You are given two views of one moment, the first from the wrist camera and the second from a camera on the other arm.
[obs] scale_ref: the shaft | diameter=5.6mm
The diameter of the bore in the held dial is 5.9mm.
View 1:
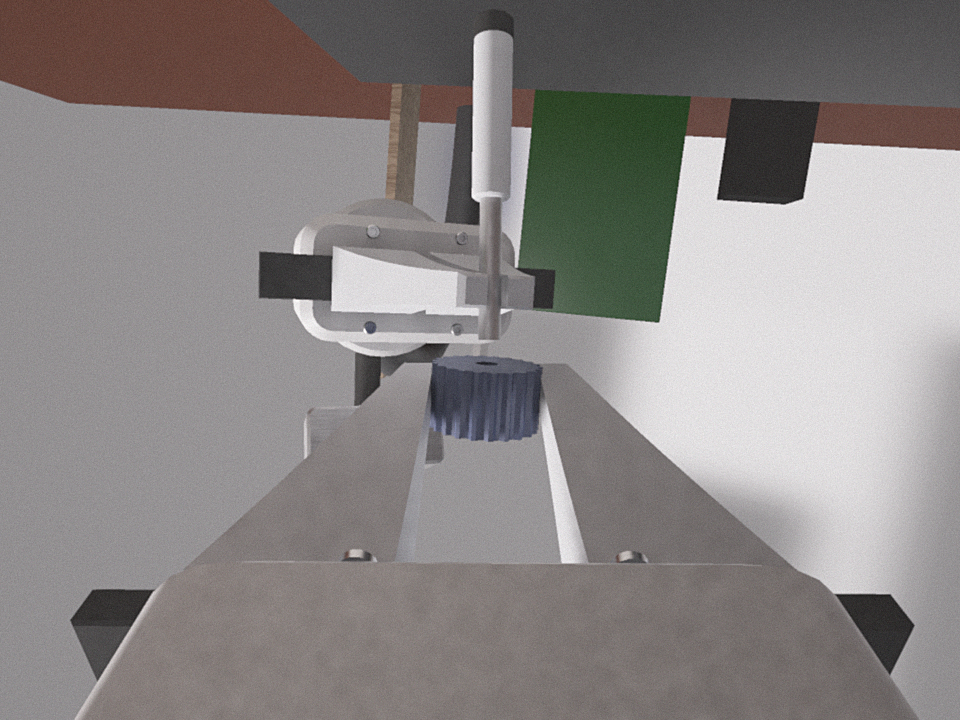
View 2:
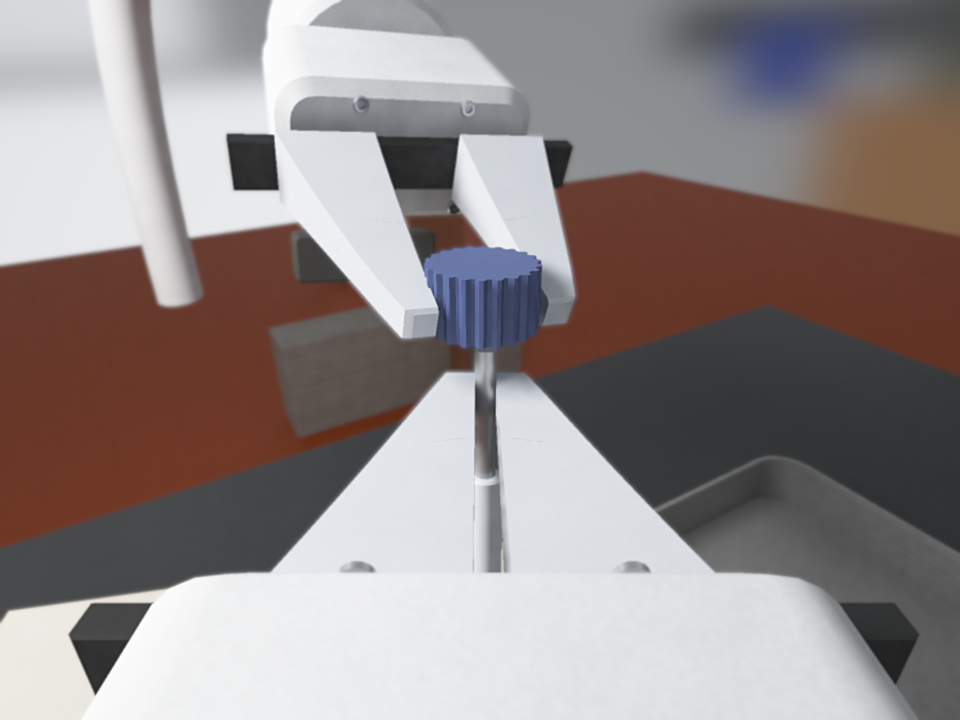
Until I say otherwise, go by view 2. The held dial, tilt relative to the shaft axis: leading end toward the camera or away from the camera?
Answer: Away
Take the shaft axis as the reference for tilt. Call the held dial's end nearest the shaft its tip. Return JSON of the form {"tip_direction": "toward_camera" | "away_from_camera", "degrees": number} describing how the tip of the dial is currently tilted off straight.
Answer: {"tip_direction": "away_from_camera", "degrees": 7}
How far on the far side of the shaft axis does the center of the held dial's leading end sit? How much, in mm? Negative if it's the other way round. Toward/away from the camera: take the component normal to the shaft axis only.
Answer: +0.9
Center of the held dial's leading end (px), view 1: (487, 363)
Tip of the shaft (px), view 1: (489, 339)
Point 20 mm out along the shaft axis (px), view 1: (488, 418)
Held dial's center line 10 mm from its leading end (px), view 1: (485, 402)
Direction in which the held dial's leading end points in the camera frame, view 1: [0.05, -0.99, -0.14]
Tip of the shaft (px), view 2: (485, 349)
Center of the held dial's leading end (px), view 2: (482, 325)
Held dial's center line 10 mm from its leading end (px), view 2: (482, 286)
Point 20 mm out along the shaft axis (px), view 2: (486, 269)
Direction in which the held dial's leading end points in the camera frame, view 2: [0.00, 0.90, 0.44]
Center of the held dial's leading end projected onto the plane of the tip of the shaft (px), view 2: (482, 347)
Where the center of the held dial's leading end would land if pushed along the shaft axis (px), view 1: (487, 339)
